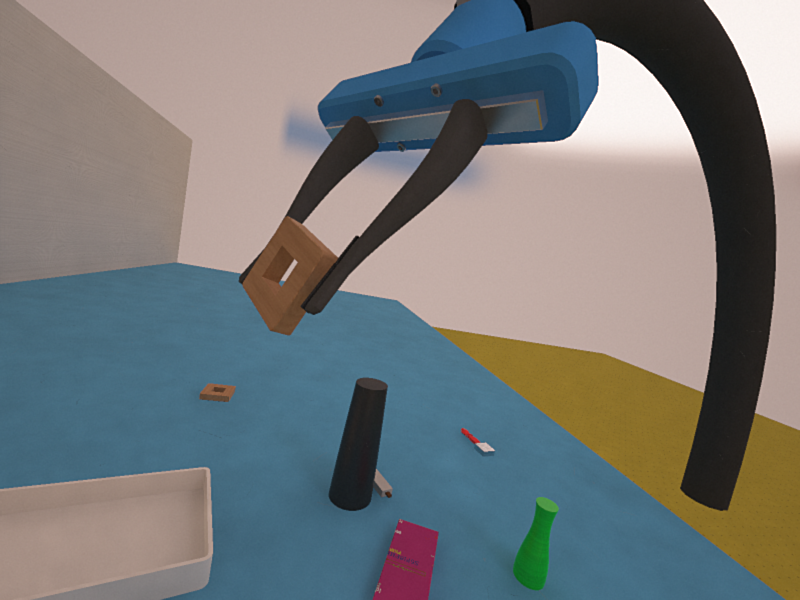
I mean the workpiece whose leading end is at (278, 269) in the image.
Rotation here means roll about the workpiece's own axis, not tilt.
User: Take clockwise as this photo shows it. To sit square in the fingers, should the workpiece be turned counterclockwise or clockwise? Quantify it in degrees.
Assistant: 19° counterclockwise
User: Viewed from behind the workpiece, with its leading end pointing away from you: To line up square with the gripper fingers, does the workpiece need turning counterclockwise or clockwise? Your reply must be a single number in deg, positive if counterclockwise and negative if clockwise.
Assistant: -19
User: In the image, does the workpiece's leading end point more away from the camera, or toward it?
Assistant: Toward
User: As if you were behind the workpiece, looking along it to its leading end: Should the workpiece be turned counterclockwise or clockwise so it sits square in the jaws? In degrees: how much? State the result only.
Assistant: 19° clockwise
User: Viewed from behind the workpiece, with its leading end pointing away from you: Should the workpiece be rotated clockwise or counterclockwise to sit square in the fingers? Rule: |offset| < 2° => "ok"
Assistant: Clockwise
